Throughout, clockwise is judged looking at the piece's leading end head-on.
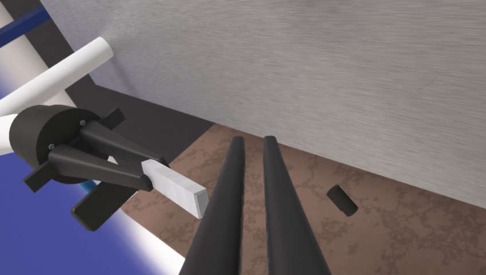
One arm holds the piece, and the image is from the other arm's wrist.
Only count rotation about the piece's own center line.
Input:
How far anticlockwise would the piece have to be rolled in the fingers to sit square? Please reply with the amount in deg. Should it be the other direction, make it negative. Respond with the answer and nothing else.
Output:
20

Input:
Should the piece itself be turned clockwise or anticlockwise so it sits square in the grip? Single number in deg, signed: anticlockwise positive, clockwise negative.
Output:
20
